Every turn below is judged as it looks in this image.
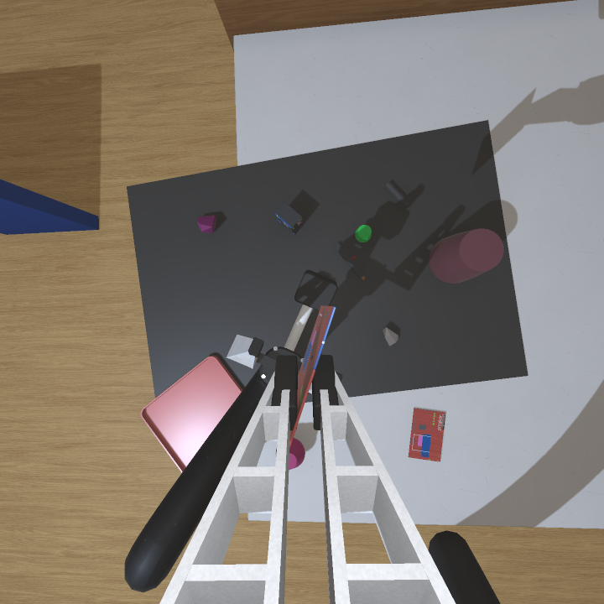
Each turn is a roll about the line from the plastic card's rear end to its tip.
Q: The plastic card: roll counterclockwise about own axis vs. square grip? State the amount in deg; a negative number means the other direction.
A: -18.8
